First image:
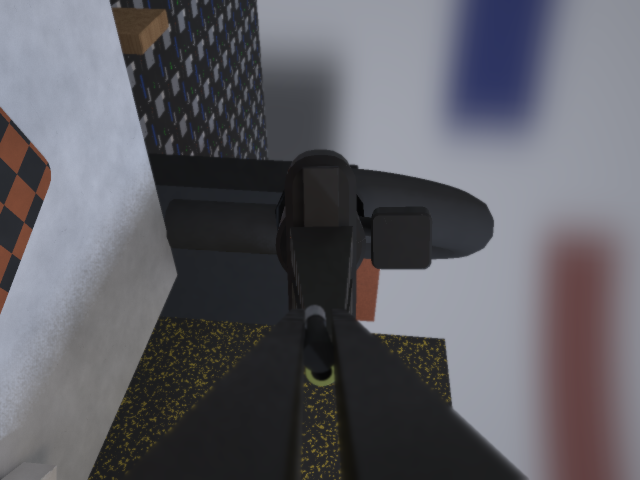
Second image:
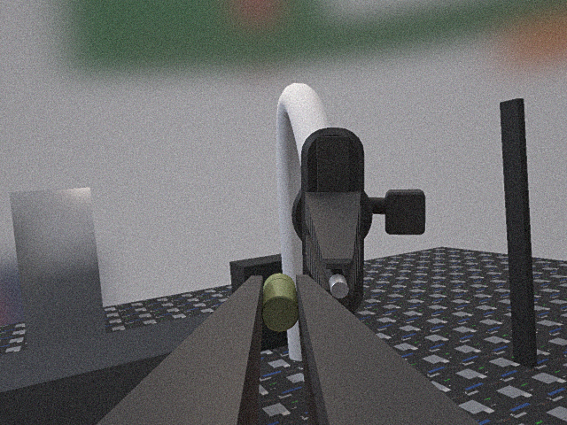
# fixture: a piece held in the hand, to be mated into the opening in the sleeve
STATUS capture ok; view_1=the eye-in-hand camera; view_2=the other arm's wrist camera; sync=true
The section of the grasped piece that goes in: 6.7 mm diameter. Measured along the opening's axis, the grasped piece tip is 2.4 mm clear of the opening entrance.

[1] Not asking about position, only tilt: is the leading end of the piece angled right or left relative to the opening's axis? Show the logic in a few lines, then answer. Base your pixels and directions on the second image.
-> Leading end at [339, 290]
20 mm back along its center line: [334, 272]
If it were straight, that would be at [333, 274]
The difference has a component of 2.1 px right
At about 2.4 px/mm, that's 2.1 / 2.4 = 0.9 mm
Its rear end leans asin(0.9 / 20) = 3° that way, so its leading end points left
=> Left
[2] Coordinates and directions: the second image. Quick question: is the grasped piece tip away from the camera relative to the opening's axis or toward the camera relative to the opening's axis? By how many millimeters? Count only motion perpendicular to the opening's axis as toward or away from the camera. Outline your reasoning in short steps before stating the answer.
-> The second image: leading end at [339, 290], opening at [279, 288]
The first image: leading end at [314, 314], opening at [321, 371]
Let g be the gap along the axis, d the offset away from the second image's camera, and s the offset to the right in the second image
s ≈ 21.6 mm
In the second image it looks -1.2 mm out along the axis: 0.32 g - 0.93 d + 0.19 s = -1.2
In the first image it looks -18.3 mm out along the axis: 0.49 g - 0.18 d - 0.85 s = -18.3
Solving: g = 2.5 mm, d = 6.6 mm
=> Away, 6.6 mm
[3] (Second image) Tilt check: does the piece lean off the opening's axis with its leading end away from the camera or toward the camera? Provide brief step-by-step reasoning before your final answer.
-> Leading end at [339, 290]
20 mm back along its center line: [334, 272]
If it were straight, that would be at [333, 274]
The difference has a component of 1.5 px toward the camera
At about 2.31 px/mm, that's 1.5 / 2.31 = 0.6 mm
Its rear end leans asin(0.6 / 20) = 2° that way, so its leading end points away from the camera
=> Away
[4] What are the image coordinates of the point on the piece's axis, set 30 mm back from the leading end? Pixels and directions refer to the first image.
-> [318, 354]
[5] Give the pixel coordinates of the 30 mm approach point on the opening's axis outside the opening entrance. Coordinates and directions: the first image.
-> [323, 424]
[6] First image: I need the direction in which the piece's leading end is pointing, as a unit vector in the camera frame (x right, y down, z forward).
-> [-0.05, -0.23, 0.97]
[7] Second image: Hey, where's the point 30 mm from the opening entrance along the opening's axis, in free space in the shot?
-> [279, 266]
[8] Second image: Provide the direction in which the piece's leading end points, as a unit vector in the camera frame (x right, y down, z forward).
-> [-0.02, 0.20, -0.98]
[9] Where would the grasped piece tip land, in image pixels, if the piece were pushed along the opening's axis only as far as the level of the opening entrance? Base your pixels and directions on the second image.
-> [340, 292]
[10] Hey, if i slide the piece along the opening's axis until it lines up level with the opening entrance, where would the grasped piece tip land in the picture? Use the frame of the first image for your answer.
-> [314, 311]
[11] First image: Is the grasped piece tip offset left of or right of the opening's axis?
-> Left
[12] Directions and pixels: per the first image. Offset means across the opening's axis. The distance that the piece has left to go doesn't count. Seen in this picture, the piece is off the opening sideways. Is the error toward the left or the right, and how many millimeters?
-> Toward the left, 2.1 mm
